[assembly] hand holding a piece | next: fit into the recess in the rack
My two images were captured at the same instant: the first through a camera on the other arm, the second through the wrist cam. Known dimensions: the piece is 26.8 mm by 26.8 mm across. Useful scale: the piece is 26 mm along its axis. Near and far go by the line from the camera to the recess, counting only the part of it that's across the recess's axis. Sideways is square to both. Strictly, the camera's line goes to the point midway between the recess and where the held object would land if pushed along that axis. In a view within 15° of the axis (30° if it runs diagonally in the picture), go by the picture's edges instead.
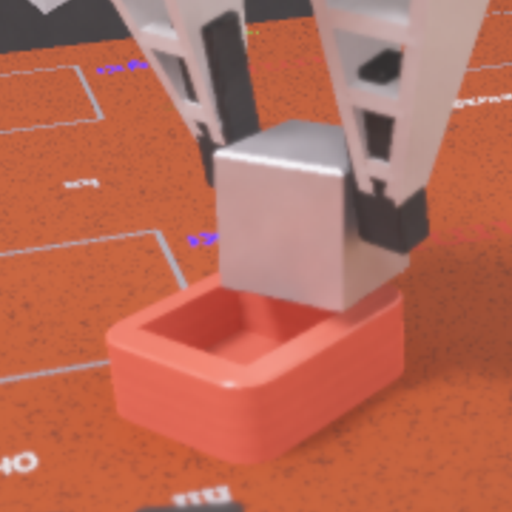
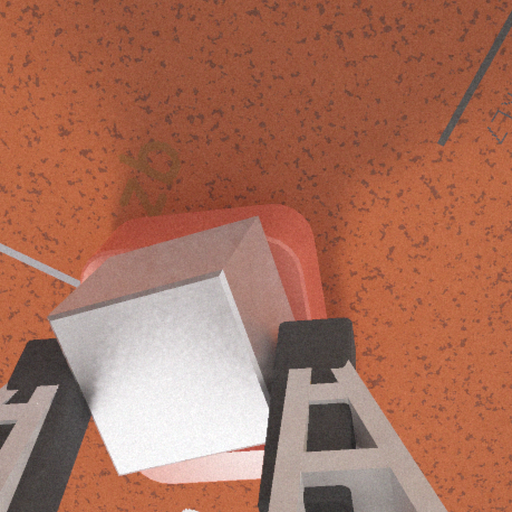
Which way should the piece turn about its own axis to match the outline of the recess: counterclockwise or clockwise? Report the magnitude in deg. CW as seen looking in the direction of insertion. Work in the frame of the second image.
Clockwise, 10°
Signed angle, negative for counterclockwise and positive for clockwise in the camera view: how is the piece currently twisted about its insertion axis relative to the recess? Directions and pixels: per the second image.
-10°
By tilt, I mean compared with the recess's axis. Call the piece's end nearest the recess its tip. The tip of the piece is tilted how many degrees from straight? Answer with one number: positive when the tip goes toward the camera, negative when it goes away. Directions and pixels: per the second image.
-3°
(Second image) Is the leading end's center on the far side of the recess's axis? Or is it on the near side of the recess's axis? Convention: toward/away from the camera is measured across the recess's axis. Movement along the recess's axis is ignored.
Near side
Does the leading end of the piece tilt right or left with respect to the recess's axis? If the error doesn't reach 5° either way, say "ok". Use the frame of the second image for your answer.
ok
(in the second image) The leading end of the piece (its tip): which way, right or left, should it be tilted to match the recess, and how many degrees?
Left, 2°
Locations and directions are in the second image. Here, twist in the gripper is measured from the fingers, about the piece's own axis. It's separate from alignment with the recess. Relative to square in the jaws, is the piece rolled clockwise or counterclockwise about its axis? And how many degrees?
Counterclockwise, 12°
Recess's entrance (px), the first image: (240, 318)
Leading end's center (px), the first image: (316, 278)
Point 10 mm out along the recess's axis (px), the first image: (236, 269)
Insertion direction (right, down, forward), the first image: [0.05, 0.85, 0.53]
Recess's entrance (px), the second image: (211, 389)
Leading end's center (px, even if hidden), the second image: (211, 308)
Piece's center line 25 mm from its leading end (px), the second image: (169, 375)
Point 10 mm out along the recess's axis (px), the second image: (198, 420)
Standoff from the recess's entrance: 2.8 mm
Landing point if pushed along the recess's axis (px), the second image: (214, 301)
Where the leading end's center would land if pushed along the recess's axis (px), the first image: (317, 291)
